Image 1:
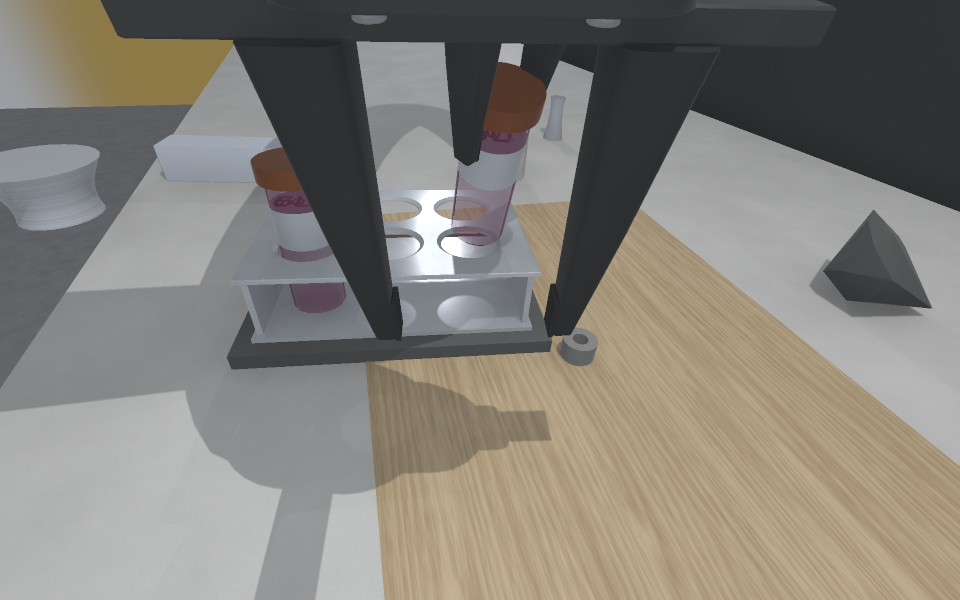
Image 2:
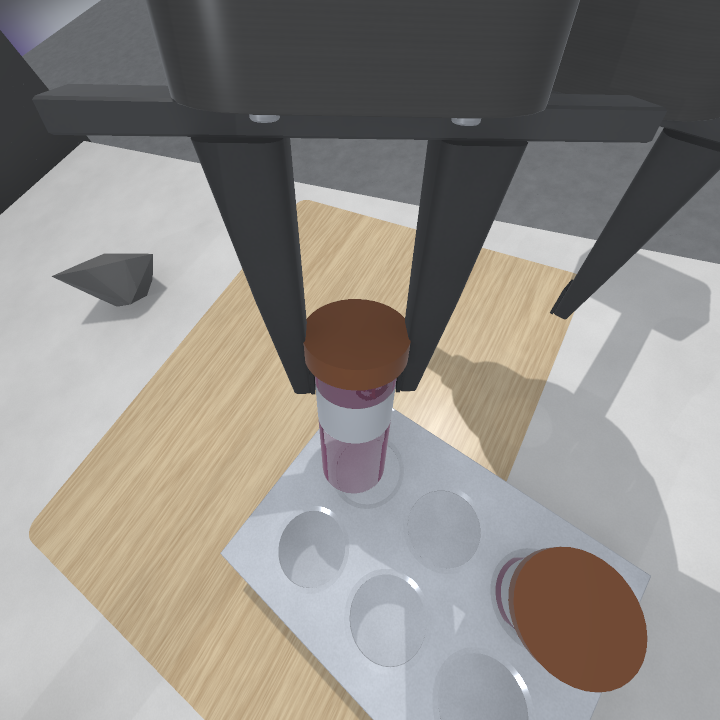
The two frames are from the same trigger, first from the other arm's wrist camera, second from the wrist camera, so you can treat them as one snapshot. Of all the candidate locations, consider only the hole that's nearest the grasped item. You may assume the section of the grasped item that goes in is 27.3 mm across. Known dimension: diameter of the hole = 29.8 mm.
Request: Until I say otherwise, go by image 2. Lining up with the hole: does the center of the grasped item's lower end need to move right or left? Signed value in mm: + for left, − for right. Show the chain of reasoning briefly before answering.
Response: Tip at [353, 465], hole at [366, 469]
Gap along the axis ≈ 7.1 mm
Pushed straight in, it lands at [356, 468]
Its miss has a component of 10.7 px left
Scale that way ≈ 2.14 px/mm
Offset = 10.7 / 2.14 = 5.0 mm
Answer: -5.0

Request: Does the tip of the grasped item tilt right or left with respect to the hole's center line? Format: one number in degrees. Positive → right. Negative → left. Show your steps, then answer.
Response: Tip at [353, 465]
50 mm back along its center line: [355, 391]
If it were straight, that would be at [326, 432]
The difference has a component of 26.2 px right
At about 2.88 px/mm, that's 26.2 / 2.88 = 9.1 mm
Its rear end leans asin(9.1 / 50) = 10° that way, so its tip points left
Answer: -10

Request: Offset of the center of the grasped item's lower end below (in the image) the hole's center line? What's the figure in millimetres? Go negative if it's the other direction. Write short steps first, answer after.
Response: Tip at [353, 465], hole at [366, 469]
Gap along the axis ≈ 7.1 mm
Pushed straight in, it lands at [356, 468]
Its miss has a component of 1.4 px toward the top of the picture
Scale that way ≈ 2.21 px/mm
Offset = 1.4 / 2.21 = 0.6 mm
Answer: -0.6

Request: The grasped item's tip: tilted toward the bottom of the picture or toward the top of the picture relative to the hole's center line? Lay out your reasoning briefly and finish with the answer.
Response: Tip at [353, 465]
50 mm back along its center line: [355, 391]
If it were straight, that would be at [326, 432]
The difference has a component of 42.2 px toward the top of the picture
At about 2.78 px/mm, that's 42.2 / 2.78 = 15.2 mm
Its rear end leans asin(15.2 / 50) = 18° that way, so its tip points toward the bottom of the picture
Answer: down

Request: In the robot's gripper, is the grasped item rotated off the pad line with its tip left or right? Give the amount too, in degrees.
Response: 0°
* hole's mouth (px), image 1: [468, 241]
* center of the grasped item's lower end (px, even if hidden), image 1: [477, 226]
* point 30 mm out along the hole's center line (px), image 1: [471, 187]
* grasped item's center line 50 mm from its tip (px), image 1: [492, 147]
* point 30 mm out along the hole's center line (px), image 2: [355, 453]
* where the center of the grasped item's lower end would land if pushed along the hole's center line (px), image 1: [476, 238]
